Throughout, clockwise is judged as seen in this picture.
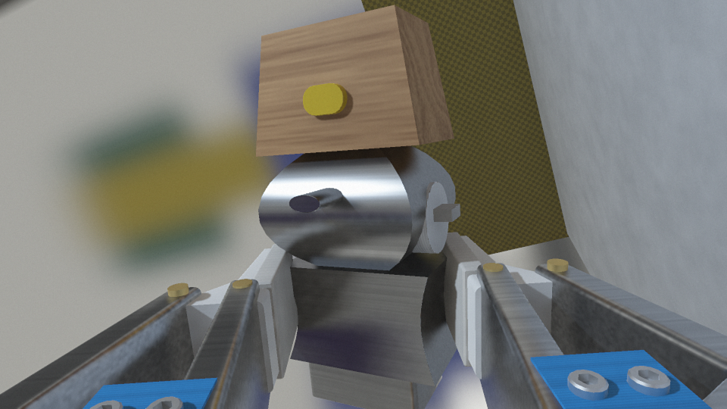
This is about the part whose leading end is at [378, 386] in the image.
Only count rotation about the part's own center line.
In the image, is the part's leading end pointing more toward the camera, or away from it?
Away
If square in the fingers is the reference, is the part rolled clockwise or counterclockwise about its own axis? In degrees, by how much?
Clockwise, 28°
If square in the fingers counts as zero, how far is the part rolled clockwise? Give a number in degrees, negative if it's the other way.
28
